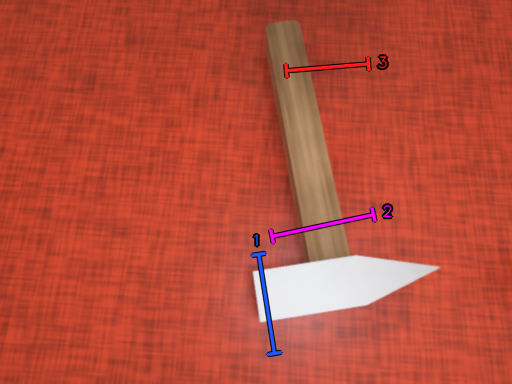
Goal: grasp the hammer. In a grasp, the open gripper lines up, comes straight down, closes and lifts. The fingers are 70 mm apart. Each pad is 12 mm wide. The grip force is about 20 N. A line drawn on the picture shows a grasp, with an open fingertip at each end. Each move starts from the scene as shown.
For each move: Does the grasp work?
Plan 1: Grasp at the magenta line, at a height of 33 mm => No
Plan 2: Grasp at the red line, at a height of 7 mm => No
